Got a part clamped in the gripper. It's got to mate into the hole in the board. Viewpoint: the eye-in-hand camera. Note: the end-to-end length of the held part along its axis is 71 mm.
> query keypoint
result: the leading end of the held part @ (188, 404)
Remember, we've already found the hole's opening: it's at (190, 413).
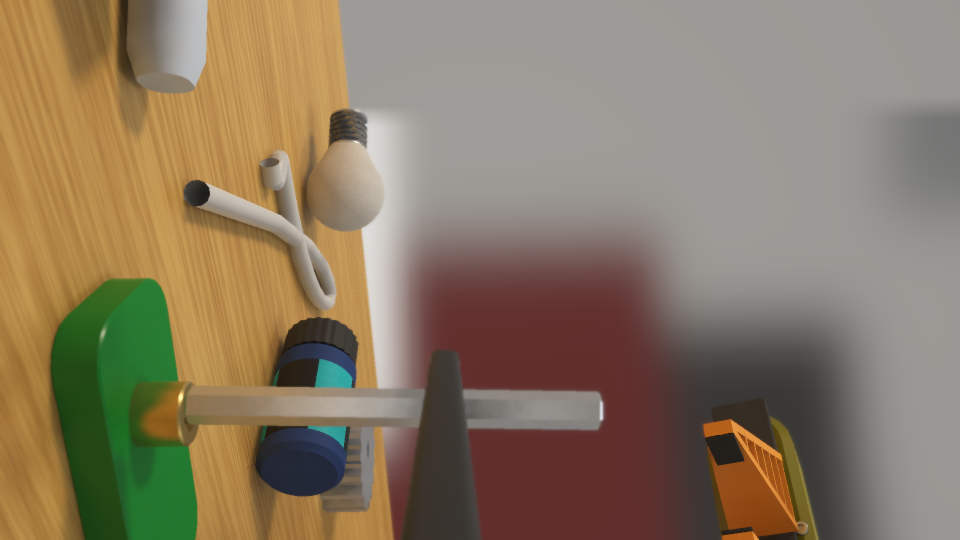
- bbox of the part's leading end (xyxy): [183, 386, 193, 423]
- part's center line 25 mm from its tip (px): (336, 407)
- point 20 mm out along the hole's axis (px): (299, 411)
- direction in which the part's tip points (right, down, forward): [-1.00, -0.02, -0.04]
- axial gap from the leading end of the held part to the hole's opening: 3.3 mm
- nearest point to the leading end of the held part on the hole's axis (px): (208, 413)
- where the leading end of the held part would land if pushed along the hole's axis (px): (169, 405)
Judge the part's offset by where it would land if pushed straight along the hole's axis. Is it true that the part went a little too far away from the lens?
No
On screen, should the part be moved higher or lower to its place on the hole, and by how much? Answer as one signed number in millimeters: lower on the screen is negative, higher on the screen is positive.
-1.5 mm
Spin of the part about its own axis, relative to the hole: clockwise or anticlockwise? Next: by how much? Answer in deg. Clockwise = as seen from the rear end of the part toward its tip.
0.8° anticlockwise
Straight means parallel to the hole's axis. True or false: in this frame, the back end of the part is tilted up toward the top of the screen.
False
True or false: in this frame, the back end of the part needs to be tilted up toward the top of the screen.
True
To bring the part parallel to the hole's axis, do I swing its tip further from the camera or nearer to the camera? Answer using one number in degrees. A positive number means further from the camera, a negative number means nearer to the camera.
2.0
